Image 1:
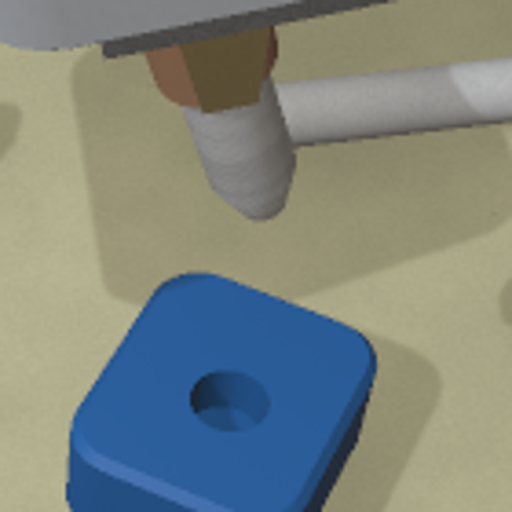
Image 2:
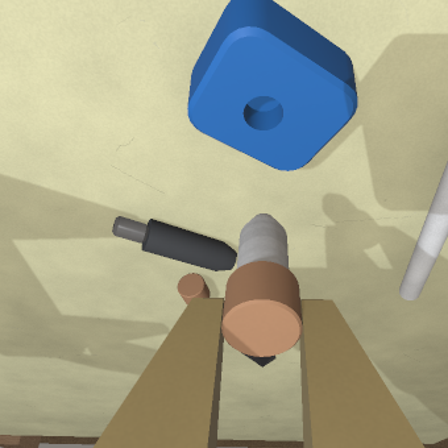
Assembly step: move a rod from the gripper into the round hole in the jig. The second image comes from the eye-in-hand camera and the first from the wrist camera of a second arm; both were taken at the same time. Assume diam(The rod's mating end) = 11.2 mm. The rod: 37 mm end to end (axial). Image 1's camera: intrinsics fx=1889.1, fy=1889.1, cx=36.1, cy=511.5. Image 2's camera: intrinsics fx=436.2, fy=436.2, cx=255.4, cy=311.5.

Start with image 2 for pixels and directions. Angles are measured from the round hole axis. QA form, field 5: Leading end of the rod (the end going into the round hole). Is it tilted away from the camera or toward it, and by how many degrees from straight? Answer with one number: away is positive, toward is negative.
20°
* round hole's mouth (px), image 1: (229, 401)
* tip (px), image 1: (264, 203)
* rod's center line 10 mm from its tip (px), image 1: (246, 150)
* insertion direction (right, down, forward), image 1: [-0.03, 0.59, 0.81]
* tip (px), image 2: (263, 223)
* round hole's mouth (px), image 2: (263, 114)
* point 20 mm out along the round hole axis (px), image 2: (263, 165)
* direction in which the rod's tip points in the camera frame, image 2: [0.02, -0.68, 0.73]
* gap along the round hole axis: 0.039 m
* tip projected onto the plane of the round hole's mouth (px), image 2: (263, 114)
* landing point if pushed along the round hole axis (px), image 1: (229, 400)
